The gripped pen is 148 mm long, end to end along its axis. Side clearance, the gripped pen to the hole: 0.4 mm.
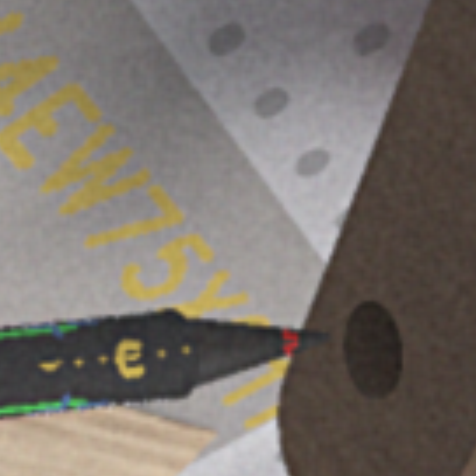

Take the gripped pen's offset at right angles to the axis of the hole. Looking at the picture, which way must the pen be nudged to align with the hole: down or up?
Down
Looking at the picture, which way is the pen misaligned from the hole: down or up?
Up
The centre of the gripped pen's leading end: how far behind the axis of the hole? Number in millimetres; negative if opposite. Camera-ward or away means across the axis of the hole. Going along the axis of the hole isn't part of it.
-2.0
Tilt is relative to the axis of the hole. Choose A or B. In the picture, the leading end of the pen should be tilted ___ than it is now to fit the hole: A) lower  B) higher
A
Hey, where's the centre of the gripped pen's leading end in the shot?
[328, 337]
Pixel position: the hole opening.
[372, 350]
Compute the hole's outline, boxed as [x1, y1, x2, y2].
[343, 300, 402, 400]
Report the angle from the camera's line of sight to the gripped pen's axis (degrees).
60°
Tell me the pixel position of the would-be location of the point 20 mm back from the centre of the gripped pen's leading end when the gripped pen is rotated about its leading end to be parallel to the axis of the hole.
[101, 354]
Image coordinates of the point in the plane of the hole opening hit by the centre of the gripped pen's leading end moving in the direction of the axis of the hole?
[383, 332]
